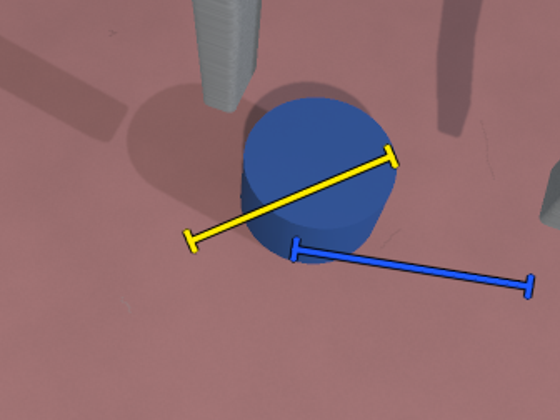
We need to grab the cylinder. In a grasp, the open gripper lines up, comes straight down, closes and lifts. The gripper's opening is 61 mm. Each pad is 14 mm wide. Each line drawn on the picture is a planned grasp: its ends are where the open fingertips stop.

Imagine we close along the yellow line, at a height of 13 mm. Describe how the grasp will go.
It's held firmly, and lifts cleanly.
